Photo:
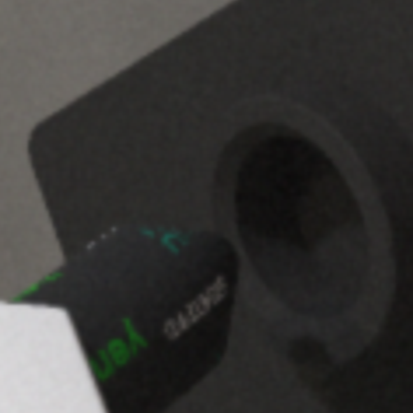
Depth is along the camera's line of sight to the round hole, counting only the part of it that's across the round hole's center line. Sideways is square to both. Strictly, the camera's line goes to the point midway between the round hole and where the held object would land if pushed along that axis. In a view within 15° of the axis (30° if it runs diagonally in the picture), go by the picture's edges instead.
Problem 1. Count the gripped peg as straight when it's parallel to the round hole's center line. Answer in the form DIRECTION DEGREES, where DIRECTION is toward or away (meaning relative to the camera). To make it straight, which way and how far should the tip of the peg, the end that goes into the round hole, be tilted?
toward 3
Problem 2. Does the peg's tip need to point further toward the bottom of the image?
Yes
